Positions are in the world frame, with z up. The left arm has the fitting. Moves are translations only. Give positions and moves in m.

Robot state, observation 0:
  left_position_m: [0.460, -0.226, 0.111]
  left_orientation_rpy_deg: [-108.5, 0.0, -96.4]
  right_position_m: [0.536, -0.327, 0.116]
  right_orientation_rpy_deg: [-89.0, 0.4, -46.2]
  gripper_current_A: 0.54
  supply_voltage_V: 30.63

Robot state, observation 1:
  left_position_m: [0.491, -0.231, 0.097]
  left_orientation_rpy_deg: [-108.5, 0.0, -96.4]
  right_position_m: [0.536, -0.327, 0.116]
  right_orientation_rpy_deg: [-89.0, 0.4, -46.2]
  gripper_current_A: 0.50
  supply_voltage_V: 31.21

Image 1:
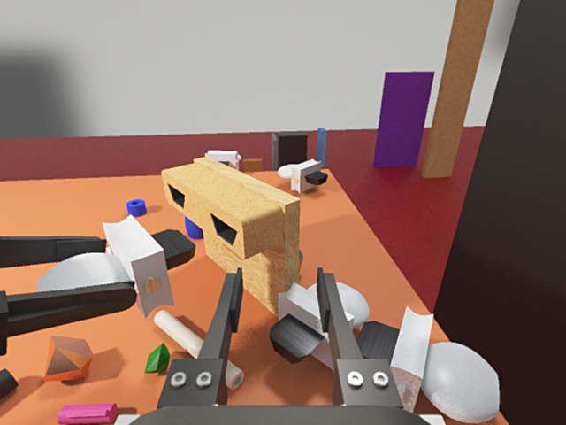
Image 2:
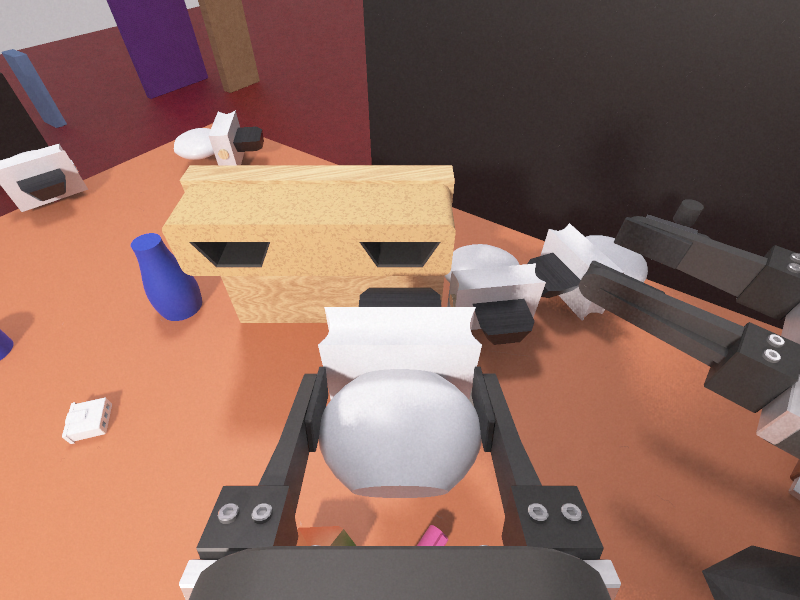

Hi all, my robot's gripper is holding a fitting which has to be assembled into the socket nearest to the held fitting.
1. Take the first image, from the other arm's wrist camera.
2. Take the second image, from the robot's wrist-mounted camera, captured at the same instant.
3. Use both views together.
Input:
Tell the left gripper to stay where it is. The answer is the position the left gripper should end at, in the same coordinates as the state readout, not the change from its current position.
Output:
[0.491, -0.231, 0.097]
